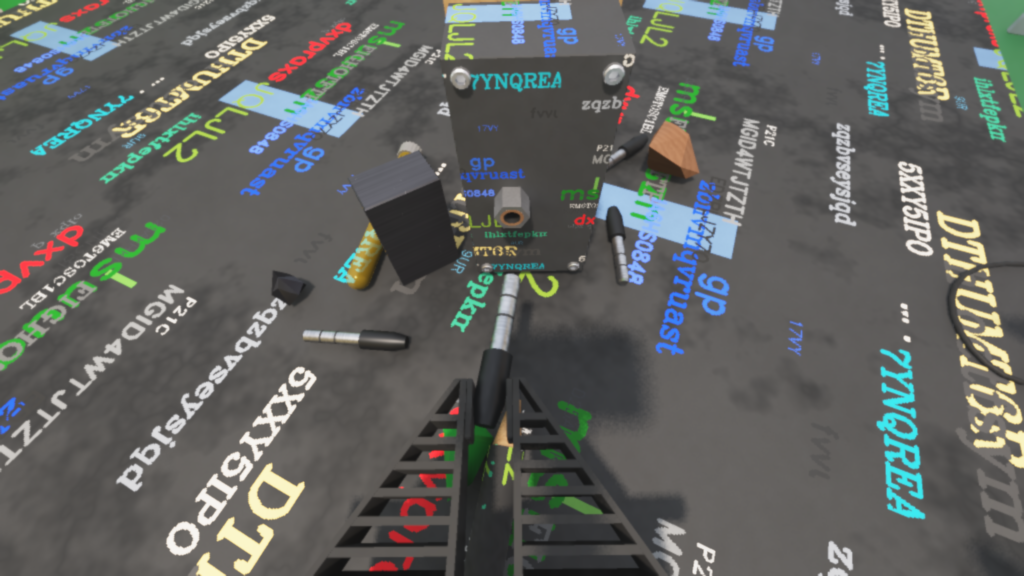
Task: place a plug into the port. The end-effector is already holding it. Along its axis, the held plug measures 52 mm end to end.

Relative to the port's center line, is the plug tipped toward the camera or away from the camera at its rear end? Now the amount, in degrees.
away, 1°
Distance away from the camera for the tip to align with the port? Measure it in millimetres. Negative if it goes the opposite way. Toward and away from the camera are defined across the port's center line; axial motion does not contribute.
0.8
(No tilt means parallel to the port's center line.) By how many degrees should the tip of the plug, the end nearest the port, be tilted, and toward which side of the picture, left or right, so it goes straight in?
10° to the left
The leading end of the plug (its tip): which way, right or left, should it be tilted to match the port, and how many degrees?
Left, 10°
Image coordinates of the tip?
(512, 276)
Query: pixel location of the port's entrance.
(512, 217)
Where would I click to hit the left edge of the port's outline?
(503, 218)
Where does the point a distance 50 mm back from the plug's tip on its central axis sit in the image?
(485, 418)
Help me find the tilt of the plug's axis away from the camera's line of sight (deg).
59°
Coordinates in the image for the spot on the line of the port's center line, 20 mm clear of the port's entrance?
(512, 258)
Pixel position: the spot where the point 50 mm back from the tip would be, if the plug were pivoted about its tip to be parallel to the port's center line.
(514, 420)
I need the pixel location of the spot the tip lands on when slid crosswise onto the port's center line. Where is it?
(512, 277)
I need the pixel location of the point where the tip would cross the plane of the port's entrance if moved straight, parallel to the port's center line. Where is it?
(511, 216)
